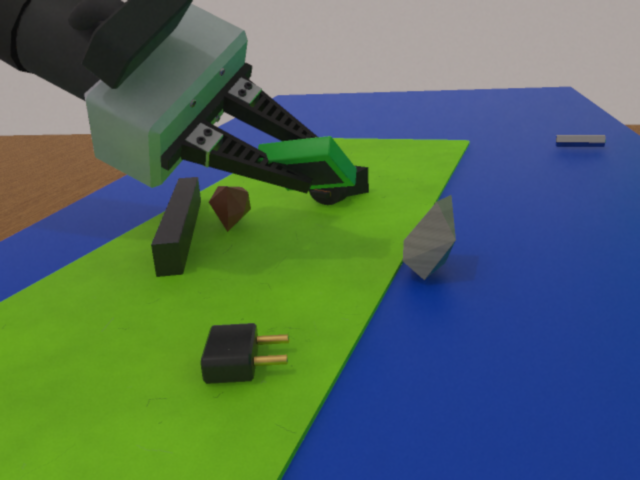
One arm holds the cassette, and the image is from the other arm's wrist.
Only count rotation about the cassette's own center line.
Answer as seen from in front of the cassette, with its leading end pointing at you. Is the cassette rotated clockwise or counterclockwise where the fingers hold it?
Counterclockwise

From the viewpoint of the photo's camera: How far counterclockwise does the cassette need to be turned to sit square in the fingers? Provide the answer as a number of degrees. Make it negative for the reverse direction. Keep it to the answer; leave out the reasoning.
-25

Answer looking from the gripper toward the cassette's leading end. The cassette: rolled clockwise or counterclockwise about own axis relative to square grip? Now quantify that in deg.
Clockwise, 25°

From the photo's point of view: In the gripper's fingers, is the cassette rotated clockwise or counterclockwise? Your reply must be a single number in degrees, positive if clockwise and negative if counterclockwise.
-25

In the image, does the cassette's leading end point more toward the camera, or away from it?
Toward
